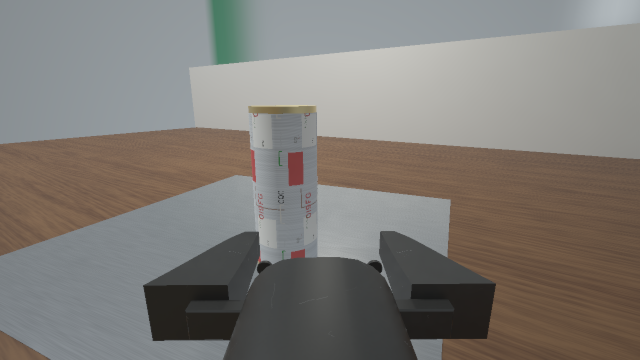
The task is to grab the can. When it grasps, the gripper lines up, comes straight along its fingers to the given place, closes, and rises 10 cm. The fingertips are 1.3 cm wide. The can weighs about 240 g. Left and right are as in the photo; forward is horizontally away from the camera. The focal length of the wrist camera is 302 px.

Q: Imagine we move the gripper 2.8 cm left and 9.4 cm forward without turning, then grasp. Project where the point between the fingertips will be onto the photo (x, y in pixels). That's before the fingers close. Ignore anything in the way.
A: (285, 190)

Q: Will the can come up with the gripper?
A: Yes.
